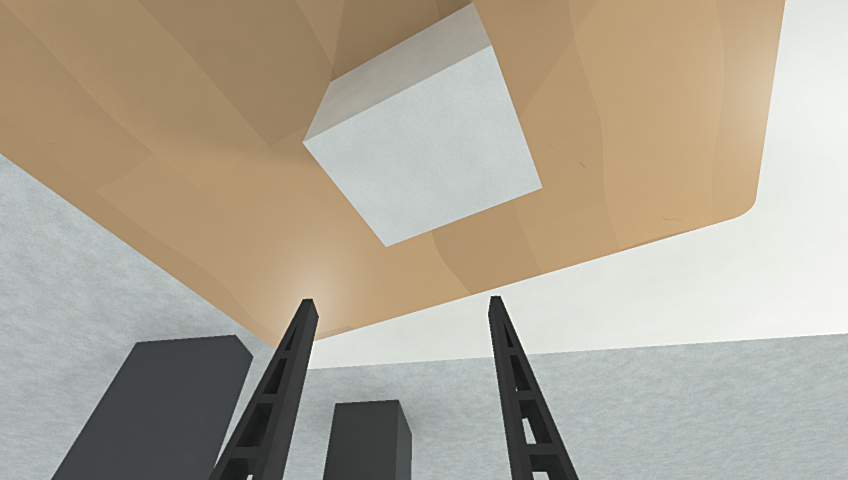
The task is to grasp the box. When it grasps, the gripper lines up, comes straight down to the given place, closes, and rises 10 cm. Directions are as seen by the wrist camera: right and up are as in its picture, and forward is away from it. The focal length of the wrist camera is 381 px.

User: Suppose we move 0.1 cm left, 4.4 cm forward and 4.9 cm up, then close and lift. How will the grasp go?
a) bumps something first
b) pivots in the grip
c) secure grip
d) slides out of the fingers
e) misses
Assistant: a

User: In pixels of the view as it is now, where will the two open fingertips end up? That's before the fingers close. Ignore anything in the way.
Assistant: (339, 191) and (472, 188)

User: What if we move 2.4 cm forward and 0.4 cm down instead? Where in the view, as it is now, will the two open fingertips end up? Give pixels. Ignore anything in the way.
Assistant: (331, 308) and (479, 305)

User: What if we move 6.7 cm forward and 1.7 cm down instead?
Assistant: (350, 317) and (468, 316)

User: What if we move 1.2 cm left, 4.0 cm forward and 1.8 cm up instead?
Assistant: (314, 256) and (450, 253)
